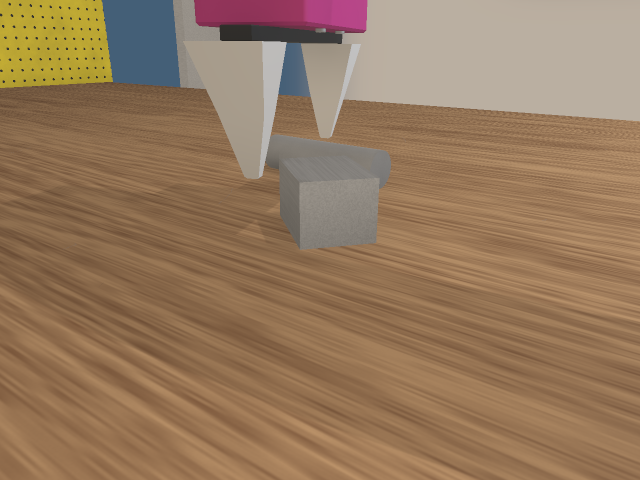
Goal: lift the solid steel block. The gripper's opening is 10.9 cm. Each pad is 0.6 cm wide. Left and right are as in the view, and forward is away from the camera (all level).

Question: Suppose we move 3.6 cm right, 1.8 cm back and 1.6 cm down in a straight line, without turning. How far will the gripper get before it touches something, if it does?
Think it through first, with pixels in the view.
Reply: Path of the gripper's tip: (296, 154) to (364, 192)
Height above the table: 4.0 cm to 2.3 cm
Nothing is in the way.
Answer: All the way
